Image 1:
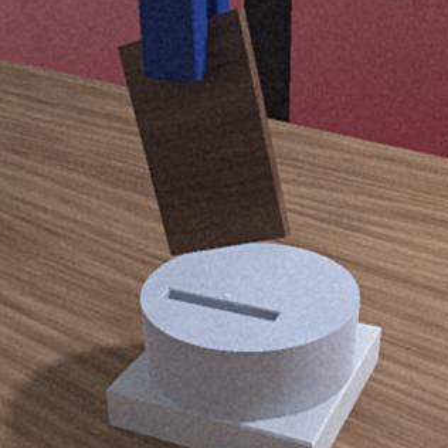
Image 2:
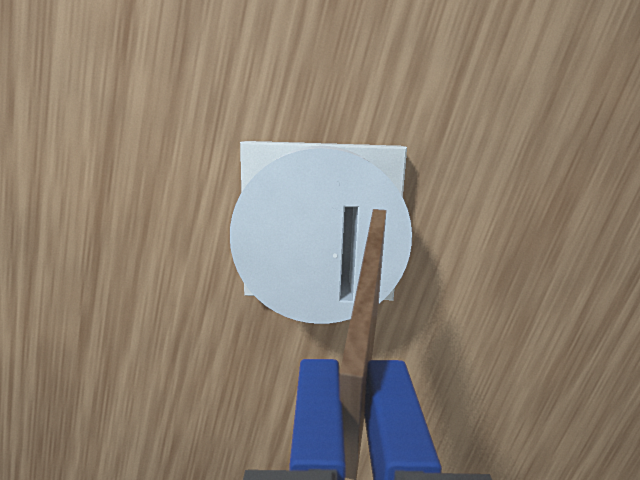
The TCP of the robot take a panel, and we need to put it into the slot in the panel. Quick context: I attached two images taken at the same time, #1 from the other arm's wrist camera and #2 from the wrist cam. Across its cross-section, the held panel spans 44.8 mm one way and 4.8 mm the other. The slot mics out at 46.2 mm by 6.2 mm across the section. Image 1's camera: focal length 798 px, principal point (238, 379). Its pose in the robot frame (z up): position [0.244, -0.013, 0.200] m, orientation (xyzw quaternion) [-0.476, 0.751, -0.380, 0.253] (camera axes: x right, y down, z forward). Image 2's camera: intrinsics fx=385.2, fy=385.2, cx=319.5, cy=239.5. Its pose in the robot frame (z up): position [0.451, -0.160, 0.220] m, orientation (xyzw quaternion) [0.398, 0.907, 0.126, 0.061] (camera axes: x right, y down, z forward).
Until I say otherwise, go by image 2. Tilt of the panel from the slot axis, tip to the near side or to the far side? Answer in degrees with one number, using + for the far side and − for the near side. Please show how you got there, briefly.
Tip at (376, 259)
50 mm back along its center line: (359, 364)
If it were straight, that would be at (400, 321)
The difference has a component of 38.8 px to the far side
At about 3.25 px/mm, that's 38.8 / 3.25 = 11.9 mm
Its rear end leans asin(11.9 / 50) = 14° that way, so its tip points to the near side
Answer: -14
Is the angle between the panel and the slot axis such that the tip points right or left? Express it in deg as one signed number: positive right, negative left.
16
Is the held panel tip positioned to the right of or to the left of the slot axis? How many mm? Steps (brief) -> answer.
Tip at (376, 259), slot at (348, 255)
Gap along the axis ≈ 29.5 mm
Pushed straight in, it lands at (367, 238)
Its miss has a component of 23.0 px right
Scale that way ≈ 2.17 px/mm
Offset = 23.0 / 2.17 = 10.6 mm
Answer: right, 10.6 mm
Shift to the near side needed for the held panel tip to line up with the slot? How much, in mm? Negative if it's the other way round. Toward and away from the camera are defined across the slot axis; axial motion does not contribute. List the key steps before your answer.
Image 2: tip at (376, 259), slot at (348, 255)
Image 1: tip at (229, 245), slot at (219, 304)
Let g be the gap along the axis, d the offset away from image 2's camera, and s the offset to the right in image 2
s ≈ 10.6 mm
In image 2 it looks 3.3 mm out along the axis: 0.32 g + 0.94 d - 0.09 s = 3.3
In image 1 it looks 19.8 mm out along the axis: 0.86 g + 0.07 d - 0.5 s = 19.8
Solving: g = 29.6 mm, d = -5.6 mm
Answer: -5.6
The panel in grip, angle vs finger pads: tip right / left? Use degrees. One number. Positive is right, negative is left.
11
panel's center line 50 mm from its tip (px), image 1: (194, 94)
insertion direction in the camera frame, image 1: [0.02, 0.81, 0.58]
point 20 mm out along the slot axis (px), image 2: (351, 271)
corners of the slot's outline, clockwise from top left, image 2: (344, 207), (358, 207), (352, 301), (340, 301)
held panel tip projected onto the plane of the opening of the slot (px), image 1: (231, 319)
